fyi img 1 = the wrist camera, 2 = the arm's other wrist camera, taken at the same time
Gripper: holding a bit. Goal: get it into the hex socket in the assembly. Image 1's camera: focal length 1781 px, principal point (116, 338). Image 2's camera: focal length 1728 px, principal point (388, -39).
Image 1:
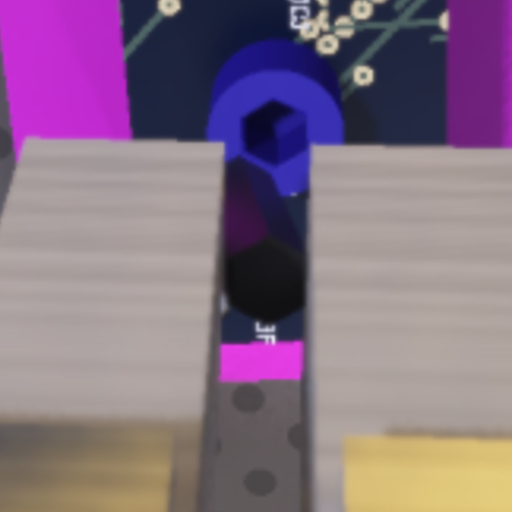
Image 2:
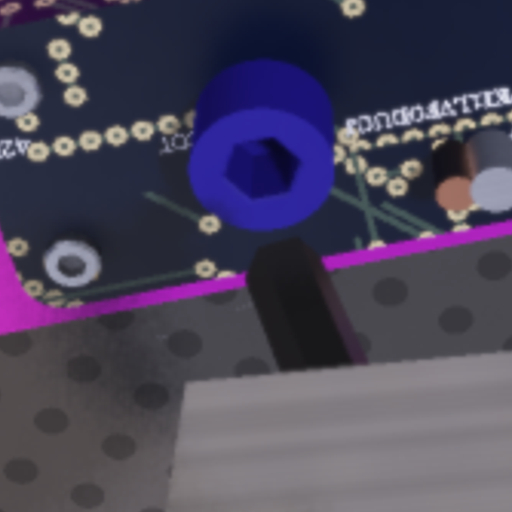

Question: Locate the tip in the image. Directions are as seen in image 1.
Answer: (238, 190)

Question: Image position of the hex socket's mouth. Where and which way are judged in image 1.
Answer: (275, 134)

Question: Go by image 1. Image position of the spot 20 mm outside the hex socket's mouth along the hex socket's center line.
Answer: (272, 232)

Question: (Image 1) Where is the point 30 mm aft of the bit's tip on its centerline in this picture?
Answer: (264, 268)

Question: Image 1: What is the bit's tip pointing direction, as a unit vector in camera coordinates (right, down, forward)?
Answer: [0.01, -0.24, 0.97]

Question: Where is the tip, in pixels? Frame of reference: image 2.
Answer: (281, 264)

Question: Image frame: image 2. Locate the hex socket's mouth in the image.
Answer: (262, 170)

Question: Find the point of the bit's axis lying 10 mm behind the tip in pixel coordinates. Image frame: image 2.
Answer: (319, 354)

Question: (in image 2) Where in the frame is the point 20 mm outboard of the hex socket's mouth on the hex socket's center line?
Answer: (256, 324)

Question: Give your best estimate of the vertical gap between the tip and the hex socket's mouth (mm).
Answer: 17.1 mm

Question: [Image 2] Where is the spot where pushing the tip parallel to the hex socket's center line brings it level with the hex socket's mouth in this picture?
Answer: (283, 139)

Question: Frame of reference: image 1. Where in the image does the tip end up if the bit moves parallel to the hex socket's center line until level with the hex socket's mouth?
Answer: (244, 110)

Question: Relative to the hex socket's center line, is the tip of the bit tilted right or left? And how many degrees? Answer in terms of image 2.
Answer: Left, 15 degrees

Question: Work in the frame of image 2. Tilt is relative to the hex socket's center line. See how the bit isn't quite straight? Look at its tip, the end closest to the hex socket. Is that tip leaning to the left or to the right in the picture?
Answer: Left

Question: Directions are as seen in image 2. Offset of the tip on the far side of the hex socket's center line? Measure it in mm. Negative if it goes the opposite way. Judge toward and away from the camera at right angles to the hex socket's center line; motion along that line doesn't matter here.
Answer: -3.1

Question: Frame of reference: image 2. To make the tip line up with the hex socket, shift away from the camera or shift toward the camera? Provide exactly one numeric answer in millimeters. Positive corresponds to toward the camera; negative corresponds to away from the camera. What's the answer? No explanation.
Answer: -3.1

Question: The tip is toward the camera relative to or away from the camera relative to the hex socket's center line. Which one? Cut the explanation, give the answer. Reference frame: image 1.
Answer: Toward

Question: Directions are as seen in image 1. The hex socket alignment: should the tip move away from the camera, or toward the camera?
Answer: Away
